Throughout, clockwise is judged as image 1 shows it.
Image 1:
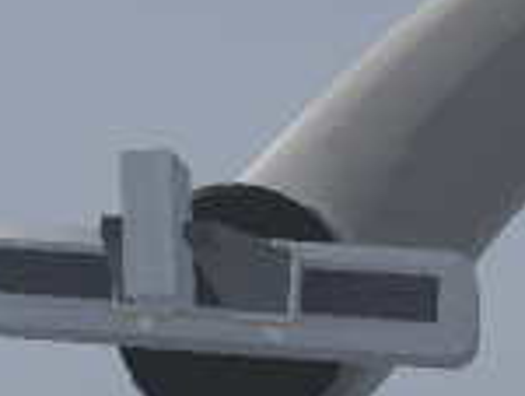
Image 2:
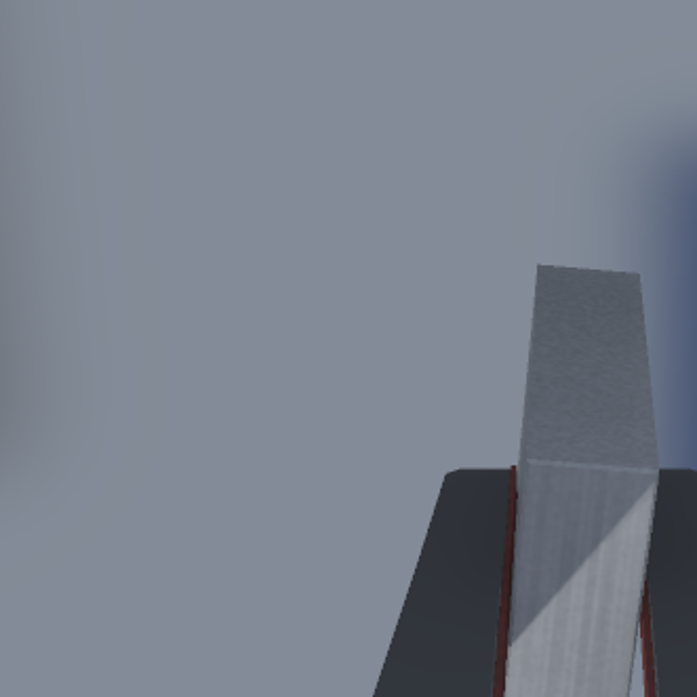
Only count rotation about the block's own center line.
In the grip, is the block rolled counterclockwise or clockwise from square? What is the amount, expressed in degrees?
6° counterclockwise

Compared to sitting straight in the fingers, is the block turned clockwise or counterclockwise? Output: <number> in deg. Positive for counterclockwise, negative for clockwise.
6
